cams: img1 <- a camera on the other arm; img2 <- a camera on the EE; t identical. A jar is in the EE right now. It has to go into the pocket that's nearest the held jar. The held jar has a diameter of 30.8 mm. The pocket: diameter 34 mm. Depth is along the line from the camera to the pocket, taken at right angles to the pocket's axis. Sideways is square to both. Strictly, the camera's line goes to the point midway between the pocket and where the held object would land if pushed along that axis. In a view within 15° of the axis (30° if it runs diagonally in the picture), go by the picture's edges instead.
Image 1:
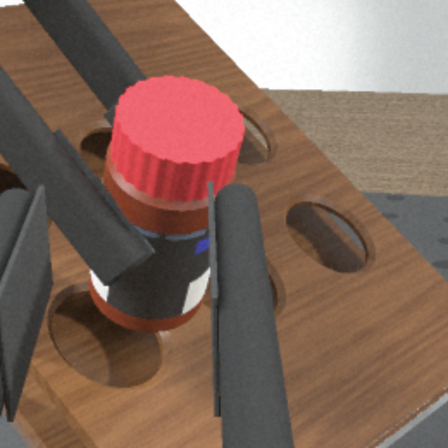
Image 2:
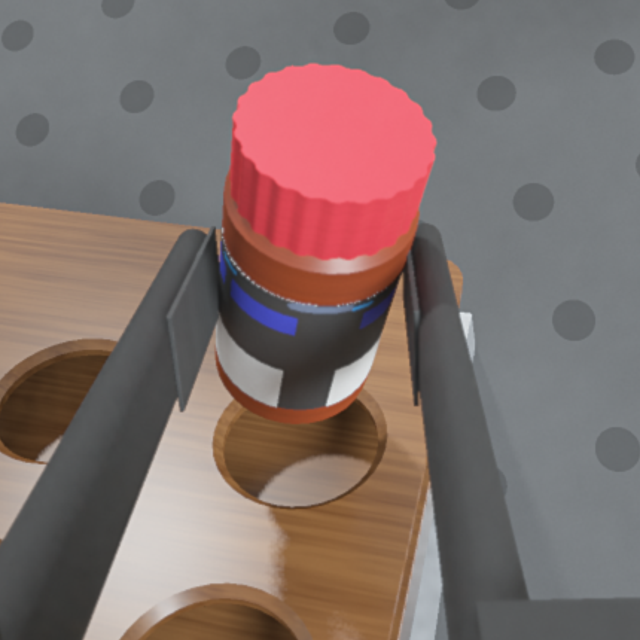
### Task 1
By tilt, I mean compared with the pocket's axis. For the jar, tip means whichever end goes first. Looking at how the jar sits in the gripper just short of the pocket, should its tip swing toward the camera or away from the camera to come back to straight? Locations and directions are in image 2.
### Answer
Its tip should swing 13° toward the camera.

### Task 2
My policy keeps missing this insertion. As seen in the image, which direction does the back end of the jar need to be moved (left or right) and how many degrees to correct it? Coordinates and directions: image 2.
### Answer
Left, 9 degrees

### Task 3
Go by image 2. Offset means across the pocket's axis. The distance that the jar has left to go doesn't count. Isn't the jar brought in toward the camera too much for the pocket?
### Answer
No
